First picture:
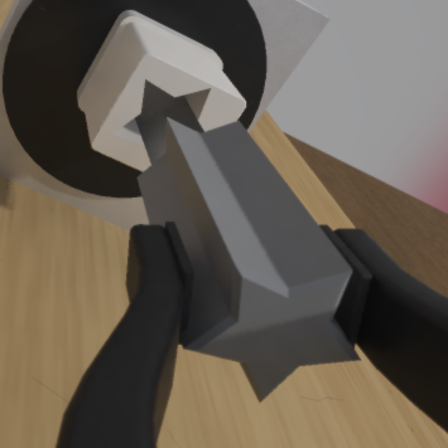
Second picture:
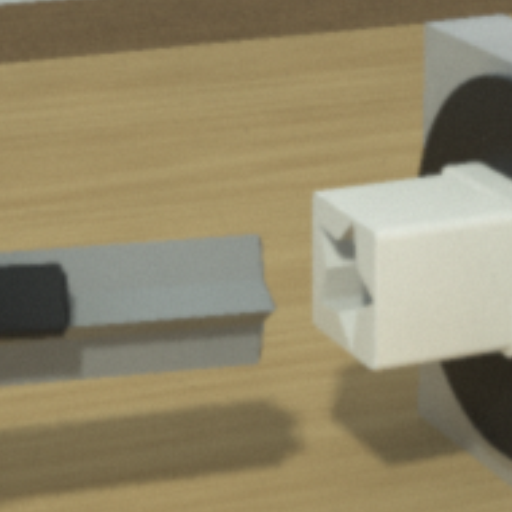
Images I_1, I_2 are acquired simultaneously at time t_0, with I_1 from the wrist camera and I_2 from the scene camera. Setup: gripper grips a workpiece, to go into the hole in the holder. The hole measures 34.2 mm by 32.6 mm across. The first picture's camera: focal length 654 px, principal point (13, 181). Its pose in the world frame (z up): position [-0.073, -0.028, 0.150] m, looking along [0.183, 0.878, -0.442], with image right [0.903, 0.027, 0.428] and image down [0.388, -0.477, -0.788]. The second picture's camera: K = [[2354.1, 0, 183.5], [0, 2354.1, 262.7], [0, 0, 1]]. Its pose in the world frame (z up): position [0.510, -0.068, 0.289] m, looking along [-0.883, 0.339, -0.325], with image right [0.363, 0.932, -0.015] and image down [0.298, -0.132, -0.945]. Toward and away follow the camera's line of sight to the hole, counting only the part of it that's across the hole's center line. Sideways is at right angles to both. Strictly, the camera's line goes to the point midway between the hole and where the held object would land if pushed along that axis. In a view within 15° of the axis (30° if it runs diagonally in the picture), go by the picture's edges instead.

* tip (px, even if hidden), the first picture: (194, 162)
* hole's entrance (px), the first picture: (167, 125)
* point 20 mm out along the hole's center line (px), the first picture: (179, 152)
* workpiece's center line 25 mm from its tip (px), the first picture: (213, 199)
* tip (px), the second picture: (255, 294)
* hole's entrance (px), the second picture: (343, 280)
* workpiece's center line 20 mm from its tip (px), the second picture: (178, 300)
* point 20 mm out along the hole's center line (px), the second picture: (269, 291)
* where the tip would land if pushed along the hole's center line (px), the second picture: (348, 280)
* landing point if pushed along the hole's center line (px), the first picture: (177, 127)
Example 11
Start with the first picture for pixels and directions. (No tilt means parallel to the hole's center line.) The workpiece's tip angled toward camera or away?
away
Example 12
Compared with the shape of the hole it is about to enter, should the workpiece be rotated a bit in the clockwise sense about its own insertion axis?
Yes
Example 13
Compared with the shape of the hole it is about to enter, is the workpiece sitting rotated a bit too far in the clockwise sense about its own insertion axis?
No
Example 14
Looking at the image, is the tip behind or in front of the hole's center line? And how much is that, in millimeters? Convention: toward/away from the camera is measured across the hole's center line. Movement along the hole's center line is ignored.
2 mm behind
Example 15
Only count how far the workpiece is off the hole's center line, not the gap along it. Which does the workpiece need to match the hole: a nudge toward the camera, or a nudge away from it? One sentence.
It needs a nudge toward the camera.
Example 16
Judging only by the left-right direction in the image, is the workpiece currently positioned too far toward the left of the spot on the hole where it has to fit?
No
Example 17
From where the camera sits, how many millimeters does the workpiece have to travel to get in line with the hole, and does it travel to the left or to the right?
3 mm, to the left
